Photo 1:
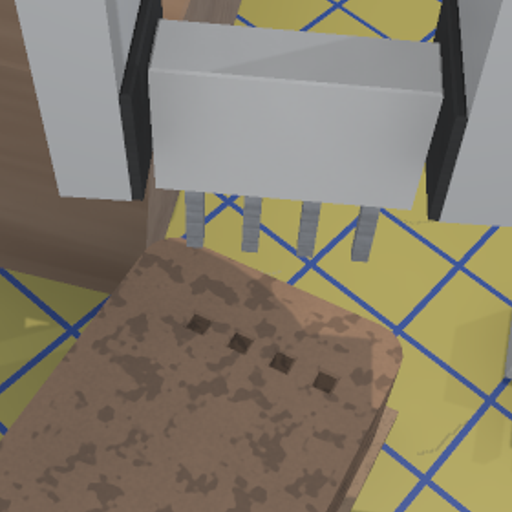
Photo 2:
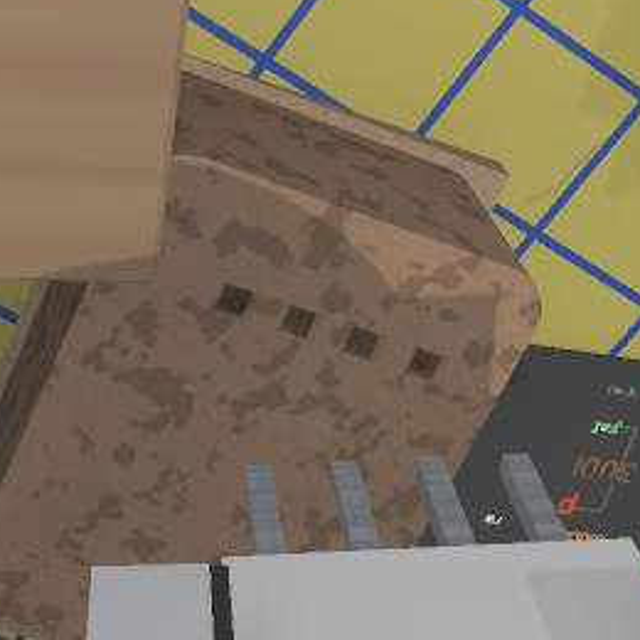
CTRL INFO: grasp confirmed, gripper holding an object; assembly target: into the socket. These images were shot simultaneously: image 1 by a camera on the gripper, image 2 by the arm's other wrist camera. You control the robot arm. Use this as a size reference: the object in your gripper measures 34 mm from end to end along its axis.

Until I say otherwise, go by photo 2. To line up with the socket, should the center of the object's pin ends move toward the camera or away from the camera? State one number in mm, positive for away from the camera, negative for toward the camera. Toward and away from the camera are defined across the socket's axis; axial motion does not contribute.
1.2

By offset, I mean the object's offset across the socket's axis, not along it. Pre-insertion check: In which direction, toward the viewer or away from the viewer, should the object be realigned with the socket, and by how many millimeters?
Away from the viewer, 1.2 mm

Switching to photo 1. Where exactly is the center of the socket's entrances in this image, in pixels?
[260, 351]

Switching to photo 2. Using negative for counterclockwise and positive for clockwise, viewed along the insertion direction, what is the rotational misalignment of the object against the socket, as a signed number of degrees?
-23°

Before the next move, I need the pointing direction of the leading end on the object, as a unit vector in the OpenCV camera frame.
[-0.06, -0.32, 0.95]

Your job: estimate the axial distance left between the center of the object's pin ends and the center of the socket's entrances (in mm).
25.6 mm

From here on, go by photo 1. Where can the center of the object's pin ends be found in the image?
[277, 248]

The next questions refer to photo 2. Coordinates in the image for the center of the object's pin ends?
[386, 470]

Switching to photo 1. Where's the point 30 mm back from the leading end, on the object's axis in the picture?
[294, 84]

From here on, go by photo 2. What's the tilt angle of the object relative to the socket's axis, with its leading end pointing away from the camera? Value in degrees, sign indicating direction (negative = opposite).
0

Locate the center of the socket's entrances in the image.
[330, 335]

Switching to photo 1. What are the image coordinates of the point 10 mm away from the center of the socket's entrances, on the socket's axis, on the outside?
[264, 317]

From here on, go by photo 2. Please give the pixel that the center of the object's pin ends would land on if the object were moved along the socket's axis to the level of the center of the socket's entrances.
[338, 323]

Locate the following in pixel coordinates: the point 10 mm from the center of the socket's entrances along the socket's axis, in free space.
[346, 387]

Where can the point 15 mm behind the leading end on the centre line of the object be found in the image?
[424, 590]

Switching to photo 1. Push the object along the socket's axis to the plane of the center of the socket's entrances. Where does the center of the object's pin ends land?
[266, 344]

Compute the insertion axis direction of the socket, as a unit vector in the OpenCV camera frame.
[-0.06, 0.53, 0.85]

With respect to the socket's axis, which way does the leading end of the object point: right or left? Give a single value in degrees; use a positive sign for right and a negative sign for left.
1
